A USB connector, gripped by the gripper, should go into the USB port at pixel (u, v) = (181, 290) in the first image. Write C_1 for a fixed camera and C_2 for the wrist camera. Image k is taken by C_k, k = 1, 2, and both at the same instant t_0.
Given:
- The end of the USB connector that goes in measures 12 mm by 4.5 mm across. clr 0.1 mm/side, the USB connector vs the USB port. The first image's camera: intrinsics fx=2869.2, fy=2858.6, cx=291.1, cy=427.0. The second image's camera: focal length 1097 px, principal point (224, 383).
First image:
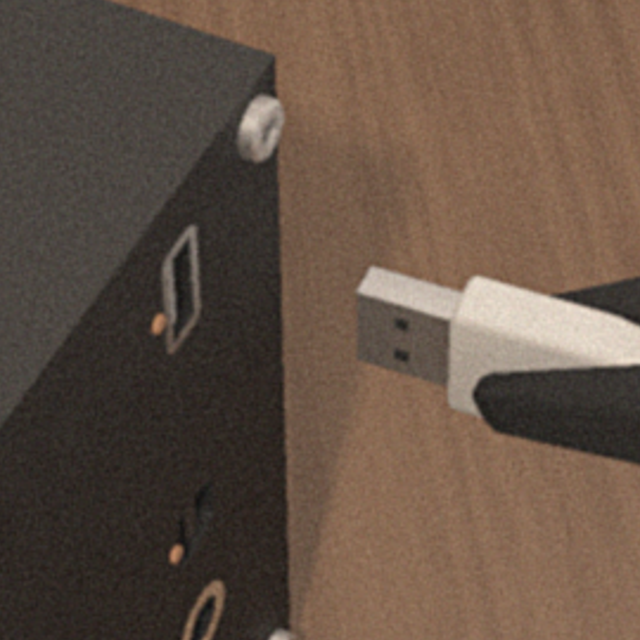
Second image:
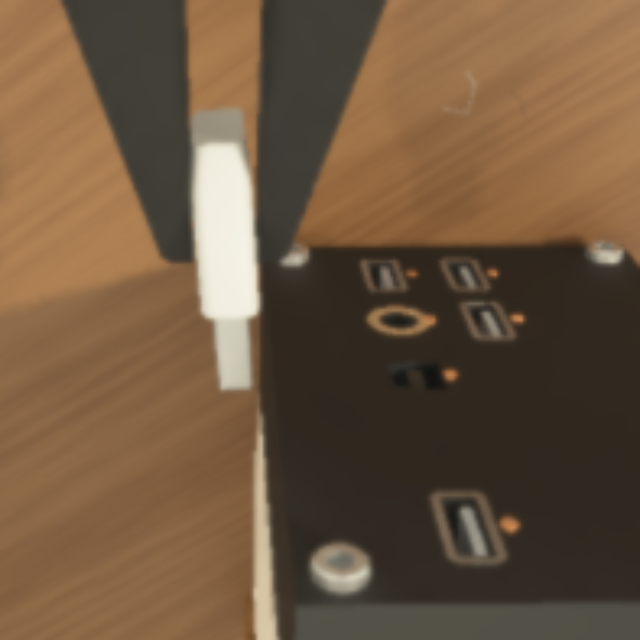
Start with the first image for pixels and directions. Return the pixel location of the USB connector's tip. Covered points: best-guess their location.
(362, 313)
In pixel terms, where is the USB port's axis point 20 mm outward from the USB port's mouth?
(355, 353)
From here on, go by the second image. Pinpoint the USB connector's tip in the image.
(235, 368)
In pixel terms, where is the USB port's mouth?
(467, 525)
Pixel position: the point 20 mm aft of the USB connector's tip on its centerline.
(225, 238)
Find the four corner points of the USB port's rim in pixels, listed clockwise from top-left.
(439, 497), (476, 497), (497, 556), (457, 557)
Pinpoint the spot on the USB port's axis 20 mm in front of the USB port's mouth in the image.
(485, 385)
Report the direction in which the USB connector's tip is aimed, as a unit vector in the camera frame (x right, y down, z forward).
[0.07, 0.87, 0.49]
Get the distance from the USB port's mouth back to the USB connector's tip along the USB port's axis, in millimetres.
7.3 mm
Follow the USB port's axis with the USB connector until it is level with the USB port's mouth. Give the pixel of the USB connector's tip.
(235, 412)
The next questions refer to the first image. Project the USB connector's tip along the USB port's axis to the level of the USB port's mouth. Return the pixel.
(306, 292)
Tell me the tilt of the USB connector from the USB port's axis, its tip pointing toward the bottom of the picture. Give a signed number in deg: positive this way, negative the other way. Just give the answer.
3
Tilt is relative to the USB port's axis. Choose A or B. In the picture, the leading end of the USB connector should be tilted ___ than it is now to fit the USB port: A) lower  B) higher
B
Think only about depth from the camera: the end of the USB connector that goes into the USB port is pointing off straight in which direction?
Toward the camera
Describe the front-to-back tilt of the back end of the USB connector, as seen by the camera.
Leaning away from the camera
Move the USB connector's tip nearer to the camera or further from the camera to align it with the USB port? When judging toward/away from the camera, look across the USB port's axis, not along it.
nearer
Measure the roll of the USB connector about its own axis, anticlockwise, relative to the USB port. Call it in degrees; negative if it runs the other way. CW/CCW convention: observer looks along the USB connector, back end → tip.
0
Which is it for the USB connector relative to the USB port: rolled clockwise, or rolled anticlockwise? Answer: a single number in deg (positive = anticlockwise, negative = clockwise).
0
